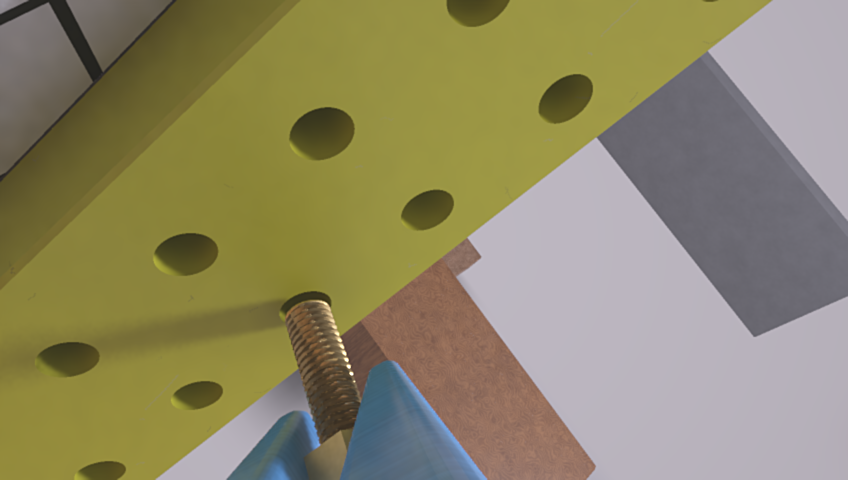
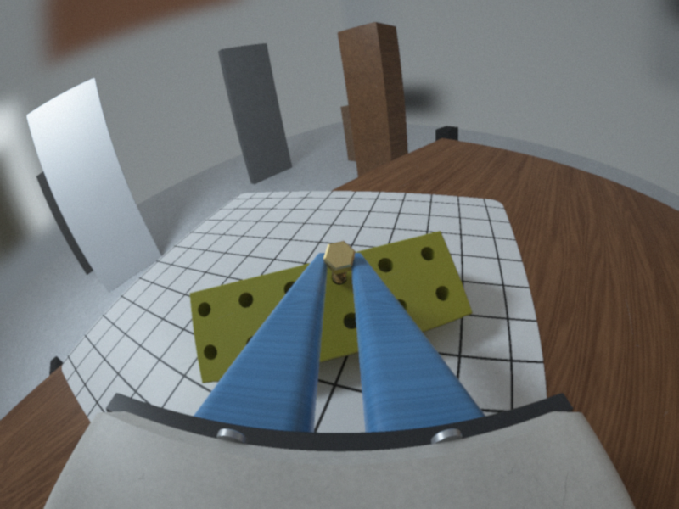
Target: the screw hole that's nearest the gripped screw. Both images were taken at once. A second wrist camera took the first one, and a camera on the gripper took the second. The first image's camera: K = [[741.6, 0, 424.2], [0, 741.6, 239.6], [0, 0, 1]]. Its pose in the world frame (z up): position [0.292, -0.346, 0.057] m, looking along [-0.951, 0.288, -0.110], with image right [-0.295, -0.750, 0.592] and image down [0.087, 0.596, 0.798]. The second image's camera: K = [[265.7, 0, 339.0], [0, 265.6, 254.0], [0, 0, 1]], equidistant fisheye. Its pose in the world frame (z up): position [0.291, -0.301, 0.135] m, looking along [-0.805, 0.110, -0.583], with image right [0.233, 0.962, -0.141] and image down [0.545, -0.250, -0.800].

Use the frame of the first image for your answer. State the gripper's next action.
It's lined up and straight, so guide it straight in.
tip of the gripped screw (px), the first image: [307, 314]
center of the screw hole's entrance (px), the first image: [305, 308]
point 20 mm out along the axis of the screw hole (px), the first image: [337, 410]
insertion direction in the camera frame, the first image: [-0.34, -0.71, 0.62]
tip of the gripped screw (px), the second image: [339, 276]
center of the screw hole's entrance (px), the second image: [339, 277]
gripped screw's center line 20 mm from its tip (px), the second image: [339, 264]
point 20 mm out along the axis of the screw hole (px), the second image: [339, 265]
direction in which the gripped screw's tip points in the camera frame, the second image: [0.00, 0.37, 0.93]
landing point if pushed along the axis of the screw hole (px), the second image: [339, 277]
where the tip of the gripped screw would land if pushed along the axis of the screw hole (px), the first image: [305, 308]

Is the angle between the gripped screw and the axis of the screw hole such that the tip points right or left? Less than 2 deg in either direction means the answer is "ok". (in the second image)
ok
